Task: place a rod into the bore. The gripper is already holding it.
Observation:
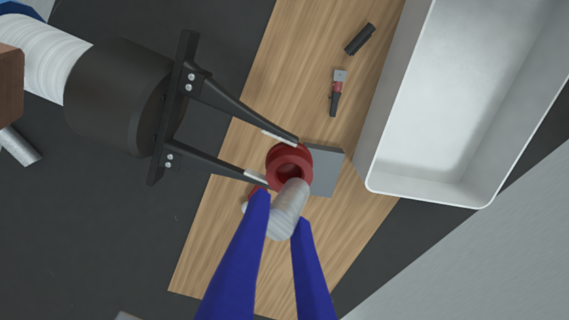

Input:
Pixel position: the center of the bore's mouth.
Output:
(289, 176)
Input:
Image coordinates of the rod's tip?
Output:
(296, 190)
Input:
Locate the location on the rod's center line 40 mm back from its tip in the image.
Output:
(281, 216)
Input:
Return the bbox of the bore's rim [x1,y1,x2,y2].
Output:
[276, 165, 302, 186]
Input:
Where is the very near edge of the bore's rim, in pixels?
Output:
(288, 164)
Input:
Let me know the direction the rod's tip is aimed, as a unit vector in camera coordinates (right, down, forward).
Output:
[0.27, -0.22, 0.94]
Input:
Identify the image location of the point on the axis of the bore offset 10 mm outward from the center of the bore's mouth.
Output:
(289, 183)
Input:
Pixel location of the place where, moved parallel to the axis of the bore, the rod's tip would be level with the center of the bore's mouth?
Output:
(296, 180)
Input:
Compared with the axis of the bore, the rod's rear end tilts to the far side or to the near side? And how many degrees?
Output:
Near side, 13.3°
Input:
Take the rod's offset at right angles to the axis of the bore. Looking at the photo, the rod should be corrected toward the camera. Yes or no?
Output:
Yes
